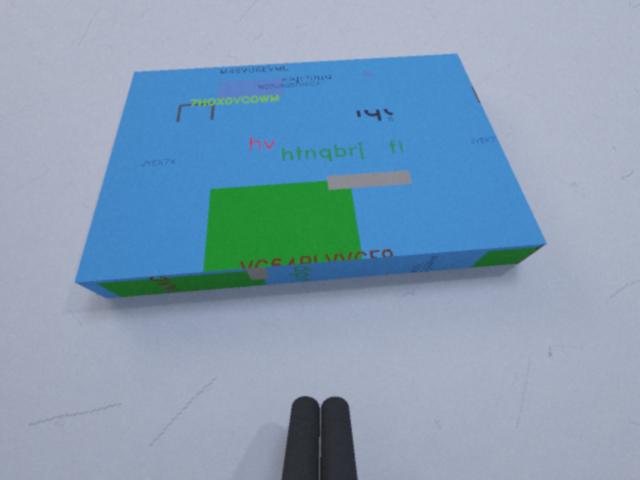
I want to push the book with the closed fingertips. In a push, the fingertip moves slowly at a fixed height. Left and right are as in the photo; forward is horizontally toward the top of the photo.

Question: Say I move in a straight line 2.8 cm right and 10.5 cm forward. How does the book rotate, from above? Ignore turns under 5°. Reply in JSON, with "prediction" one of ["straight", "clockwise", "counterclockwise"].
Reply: {"prediction": "counterclockwise"}

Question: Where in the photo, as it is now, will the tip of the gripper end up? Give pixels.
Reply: (379, 160)

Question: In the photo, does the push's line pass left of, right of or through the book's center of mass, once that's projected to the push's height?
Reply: Right of it
